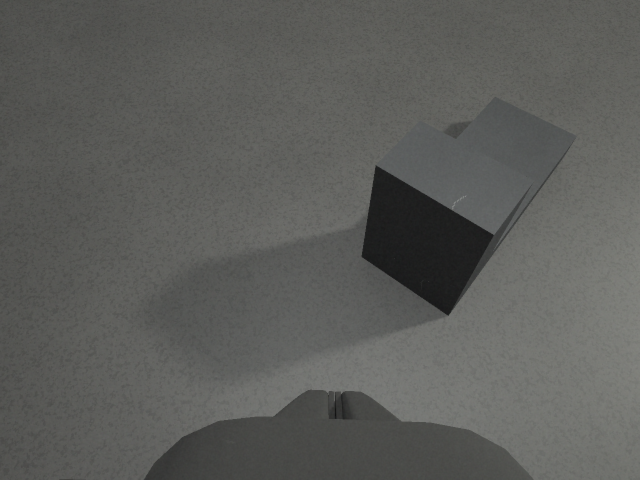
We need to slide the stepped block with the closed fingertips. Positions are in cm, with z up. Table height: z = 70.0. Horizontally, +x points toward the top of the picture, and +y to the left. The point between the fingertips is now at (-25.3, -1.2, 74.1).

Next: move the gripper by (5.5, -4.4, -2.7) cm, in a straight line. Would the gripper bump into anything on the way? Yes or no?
Yes

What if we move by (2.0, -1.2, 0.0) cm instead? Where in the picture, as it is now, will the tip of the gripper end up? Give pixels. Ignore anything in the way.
(370, 340)

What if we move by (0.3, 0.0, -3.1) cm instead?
(331, 418)

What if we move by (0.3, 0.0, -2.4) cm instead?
(331, 411)

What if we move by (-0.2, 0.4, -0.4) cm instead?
(319, 411)

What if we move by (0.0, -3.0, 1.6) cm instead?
(444, 388)

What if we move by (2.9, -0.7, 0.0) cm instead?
(354, 314)
